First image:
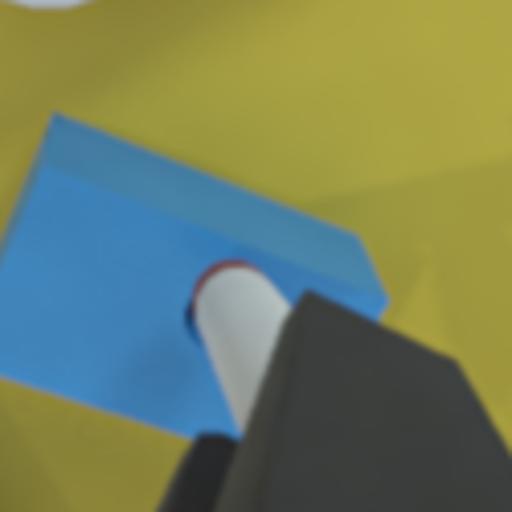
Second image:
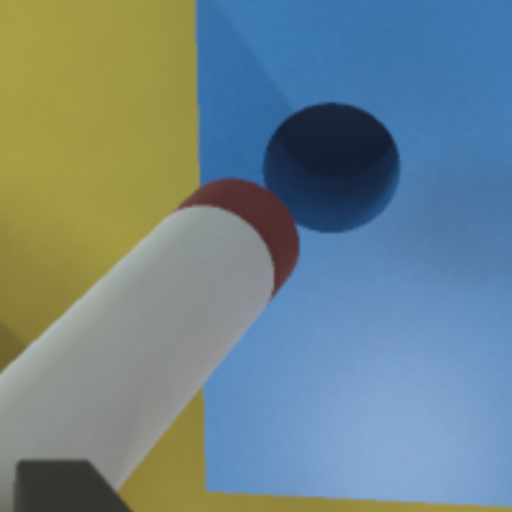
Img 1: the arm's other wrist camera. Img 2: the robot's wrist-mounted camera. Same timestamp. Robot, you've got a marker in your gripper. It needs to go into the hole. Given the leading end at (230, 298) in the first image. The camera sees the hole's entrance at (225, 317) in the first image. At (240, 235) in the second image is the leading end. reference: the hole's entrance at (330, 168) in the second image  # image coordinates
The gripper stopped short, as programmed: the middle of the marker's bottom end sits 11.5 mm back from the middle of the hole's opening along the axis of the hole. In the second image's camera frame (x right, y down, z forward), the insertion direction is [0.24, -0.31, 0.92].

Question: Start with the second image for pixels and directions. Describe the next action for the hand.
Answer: Swing the marker's back end 13° right and 7° closer to the camera, pivoting on its leading end. Shift the marker 7.5 mm right and 5.5 mm closer to the camera. Then slide it straight in.
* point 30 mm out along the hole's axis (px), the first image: (241, 409)
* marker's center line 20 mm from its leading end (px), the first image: (246, 325)
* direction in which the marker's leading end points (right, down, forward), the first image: [-0.18, -0.16, 0.97]
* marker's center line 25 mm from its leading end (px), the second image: (146, 336)
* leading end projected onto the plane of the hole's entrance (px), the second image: (249, 203)
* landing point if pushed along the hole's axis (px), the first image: (225, 268)
